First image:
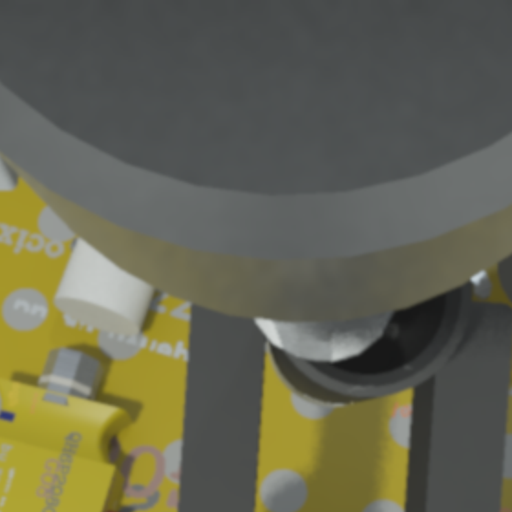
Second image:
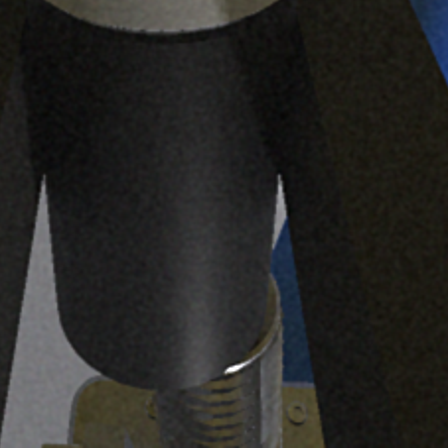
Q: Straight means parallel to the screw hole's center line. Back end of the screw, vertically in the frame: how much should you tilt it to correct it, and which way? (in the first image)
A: 5.6°, down
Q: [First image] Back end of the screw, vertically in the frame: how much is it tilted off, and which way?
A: 5.6°, up
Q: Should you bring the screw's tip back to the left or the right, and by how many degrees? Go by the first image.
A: The left, 4.3°
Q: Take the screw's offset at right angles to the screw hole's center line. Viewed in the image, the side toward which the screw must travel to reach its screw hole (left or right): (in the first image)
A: Right
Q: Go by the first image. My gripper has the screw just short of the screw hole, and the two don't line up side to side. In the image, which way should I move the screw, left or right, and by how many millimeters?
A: Right, 6.3 mm
